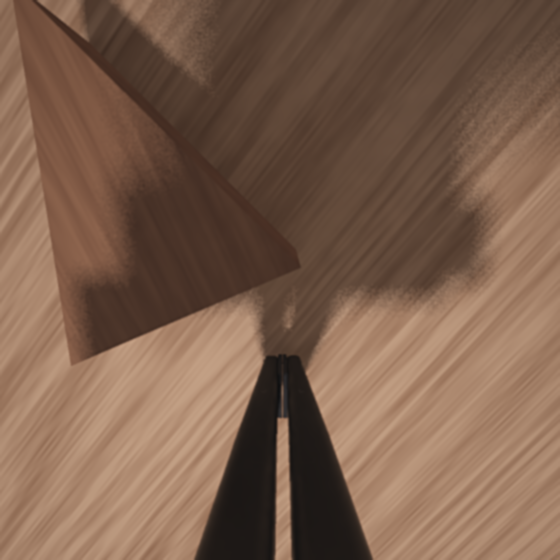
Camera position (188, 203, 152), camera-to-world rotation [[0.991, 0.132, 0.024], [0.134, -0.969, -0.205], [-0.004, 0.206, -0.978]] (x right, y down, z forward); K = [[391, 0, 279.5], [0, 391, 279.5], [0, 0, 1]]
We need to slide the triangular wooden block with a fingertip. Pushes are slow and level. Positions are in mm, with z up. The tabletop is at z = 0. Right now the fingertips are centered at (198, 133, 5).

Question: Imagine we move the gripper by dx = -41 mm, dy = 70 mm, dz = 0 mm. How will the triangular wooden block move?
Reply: It slides, and turns counterclockwise by about 25° (seen from above).

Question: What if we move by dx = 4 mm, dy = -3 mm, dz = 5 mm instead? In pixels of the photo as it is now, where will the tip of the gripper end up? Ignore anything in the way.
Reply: (291, 388)

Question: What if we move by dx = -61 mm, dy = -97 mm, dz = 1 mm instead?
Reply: (119, 554)

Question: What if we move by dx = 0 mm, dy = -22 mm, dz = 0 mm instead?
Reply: (275, 421)
